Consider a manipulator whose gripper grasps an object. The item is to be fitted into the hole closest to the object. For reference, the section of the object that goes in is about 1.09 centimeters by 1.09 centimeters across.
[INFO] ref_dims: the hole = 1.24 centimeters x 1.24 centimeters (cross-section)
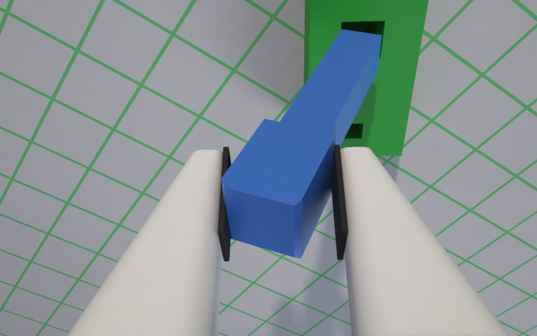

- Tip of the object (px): (360, 50)
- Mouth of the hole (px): (361, 41)
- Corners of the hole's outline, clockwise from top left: (341, 21), (385, 20), (380, 59), (339, 60)
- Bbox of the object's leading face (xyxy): [339, 28, 382, 70]
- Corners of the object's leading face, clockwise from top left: (342, 28), (382, 34), (377, 70), (339, 64)
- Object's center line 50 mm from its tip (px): (298, 156)
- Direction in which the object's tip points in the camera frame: [0.38, -0.60, 0.70]
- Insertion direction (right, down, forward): [0.01, -0.65, 0.76]
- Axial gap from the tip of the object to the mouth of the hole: 10.5 mm
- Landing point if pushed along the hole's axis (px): (355, 32)
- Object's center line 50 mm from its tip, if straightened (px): (390, 169)
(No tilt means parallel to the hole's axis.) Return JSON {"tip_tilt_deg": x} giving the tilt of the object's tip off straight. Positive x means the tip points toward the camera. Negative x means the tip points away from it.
{"tip_tilt_deg": -8}
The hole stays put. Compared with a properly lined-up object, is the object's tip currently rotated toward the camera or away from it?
The tip is rotated 8° away from the camera.
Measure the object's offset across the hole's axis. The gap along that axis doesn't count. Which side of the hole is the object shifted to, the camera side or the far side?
The camera side, 3.2 mm.
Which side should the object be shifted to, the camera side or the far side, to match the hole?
The far side, 3.2 mm.
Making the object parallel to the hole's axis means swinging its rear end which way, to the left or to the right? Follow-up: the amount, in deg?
Right, 20 degrees
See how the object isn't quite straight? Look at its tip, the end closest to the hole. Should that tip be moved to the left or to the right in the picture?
Left
